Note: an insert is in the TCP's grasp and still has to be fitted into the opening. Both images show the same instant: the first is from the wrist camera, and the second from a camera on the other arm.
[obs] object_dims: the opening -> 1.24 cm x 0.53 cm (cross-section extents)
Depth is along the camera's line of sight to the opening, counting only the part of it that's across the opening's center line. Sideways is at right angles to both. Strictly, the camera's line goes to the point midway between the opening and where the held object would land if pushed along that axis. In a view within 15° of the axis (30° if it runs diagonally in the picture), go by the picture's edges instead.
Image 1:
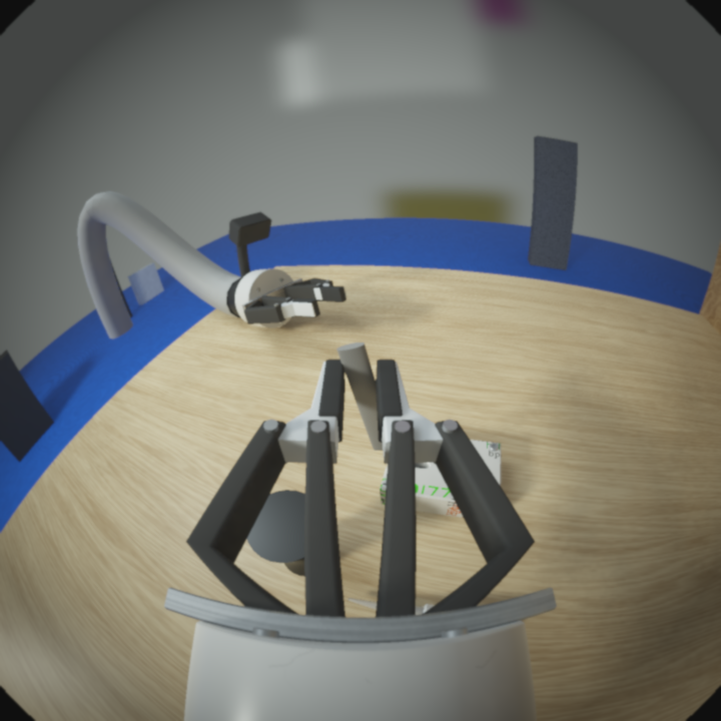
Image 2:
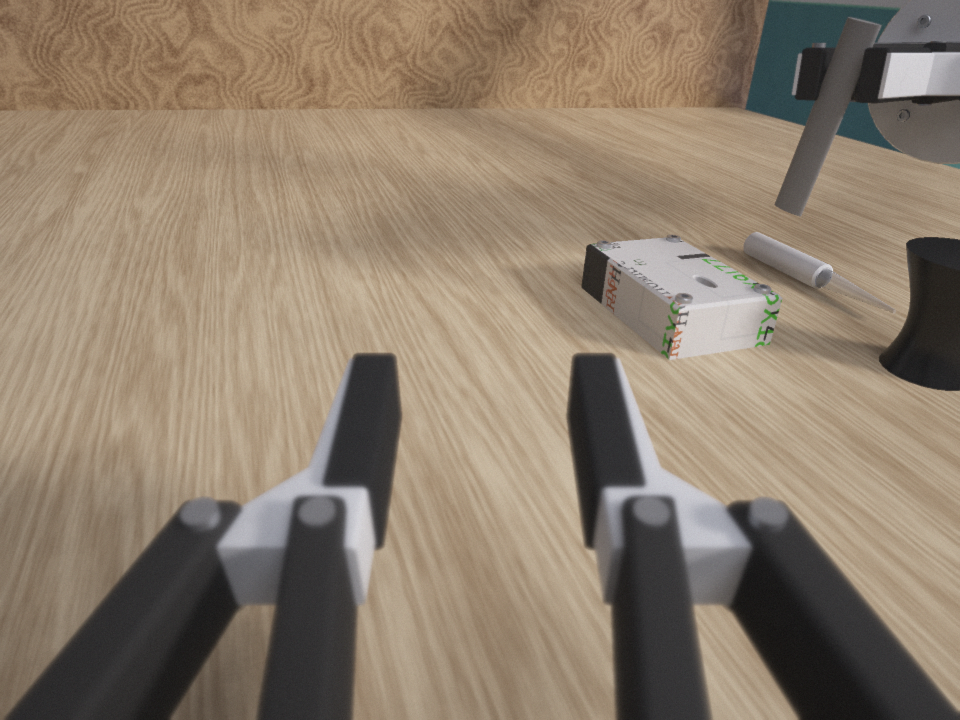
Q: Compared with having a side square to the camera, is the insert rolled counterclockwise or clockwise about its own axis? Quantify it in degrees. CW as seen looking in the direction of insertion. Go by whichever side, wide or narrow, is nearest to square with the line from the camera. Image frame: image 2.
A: 25.1 degrees clockwise
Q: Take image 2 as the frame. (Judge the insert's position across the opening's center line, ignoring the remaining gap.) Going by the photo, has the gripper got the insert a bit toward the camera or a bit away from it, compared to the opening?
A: A bit toward the camera, 2 mm.
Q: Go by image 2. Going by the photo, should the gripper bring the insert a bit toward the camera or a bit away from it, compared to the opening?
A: A bit away from the camera, 2 mm.
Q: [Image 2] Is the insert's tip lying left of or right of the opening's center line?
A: Right
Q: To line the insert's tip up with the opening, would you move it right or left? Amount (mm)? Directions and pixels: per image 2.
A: 23 mm left
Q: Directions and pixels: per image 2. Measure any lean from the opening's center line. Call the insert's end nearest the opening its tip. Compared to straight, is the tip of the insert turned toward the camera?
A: No
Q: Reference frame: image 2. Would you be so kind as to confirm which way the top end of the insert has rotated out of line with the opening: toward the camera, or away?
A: Toward
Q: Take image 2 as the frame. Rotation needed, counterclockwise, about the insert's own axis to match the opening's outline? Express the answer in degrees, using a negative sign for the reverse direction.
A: -17.6
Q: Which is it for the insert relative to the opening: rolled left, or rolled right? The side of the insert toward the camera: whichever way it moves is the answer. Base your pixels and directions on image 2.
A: Right
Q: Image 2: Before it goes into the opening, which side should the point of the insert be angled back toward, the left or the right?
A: It should be angled back toward the right.
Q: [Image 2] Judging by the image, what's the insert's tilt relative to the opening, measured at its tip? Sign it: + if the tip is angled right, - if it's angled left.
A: -6.8°
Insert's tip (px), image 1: x=383, y=447
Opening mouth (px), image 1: x=419, y=464
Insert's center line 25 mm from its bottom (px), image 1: x=372, y=414
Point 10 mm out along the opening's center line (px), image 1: x=420, y=454
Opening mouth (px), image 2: x=705, y=281
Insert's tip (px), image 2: x=787, y=210
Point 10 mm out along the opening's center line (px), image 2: x=710, y=257
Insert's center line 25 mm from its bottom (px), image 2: x=815, y=141
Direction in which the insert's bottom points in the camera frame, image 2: [-0.12, 0.80, 0.58]
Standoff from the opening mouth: 33 mm
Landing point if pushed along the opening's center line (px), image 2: x=765, y=294
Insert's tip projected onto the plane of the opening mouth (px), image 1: x=386, y=479
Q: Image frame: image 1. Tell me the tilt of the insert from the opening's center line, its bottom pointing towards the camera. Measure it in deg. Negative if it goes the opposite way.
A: 0.3
